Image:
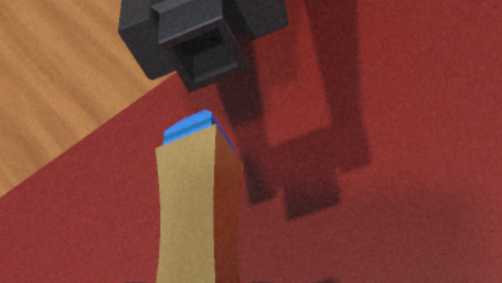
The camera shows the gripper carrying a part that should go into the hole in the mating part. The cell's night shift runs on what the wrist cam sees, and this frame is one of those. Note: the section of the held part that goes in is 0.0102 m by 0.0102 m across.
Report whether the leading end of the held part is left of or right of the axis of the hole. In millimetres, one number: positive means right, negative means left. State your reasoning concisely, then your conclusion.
Leading end at [200, 122], hole at [205, 56]
Gap along the axis ≈ 22.8 mm
Pushed straight in, it lands at [200, 55]
Its miss has a component of 5.1 px left
Scale that way ≈ 4.58 px/mm
Offset = 5.1 / 4.58 = 1.1 mm
=> -1.1
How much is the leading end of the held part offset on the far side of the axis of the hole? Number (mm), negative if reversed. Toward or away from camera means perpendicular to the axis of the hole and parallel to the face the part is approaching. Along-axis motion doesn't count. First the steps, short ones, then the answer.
Leading end at [200, 122], hole at [205, 56]
Gap along the axis ≈ 22.8 mm
Pushed straight in, it lands at [200, 55]
Its miss has a component of 0.9 px towards the camera
Scale that way ≈ 3.81 px/mm
Offset = 0.9 / 3.81 = 0.2 mm
=> -0.2
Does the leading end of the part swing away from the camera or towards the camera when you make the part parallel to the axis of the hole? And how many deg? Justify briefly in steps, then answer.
If it were straight, the part would be seen about 40° from end-on
It's seen about 39° from end-on
Its tail end leans 40 - 39 = 1° towards the camera, so its leading end points away from the camera
=> 1° towards
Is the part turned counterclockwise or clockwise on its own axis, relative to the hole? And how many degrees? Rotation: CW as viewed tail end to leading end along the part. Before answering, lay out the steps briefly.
Across its leading end, its midline runs from [189, 127] to [211, 118]
Matched to the hole, that would run from [189, 126] to [211, 118]
So it's rolled about 2° counterclockwise
=> 2° counterclockwise
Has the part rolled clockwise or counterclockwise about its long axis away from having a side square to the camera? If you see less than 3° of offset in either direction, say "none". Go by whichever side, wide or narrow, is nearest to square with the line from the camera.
counterclockwise
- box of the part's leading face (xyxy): [183, 109, 216, 135]
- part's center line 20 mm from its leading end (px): [199, 192]
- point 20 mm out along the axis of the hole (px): [205, 114]
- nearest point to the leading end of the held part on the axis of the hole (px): [205, 123]
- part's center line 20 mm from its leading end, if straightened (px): [200, 192]
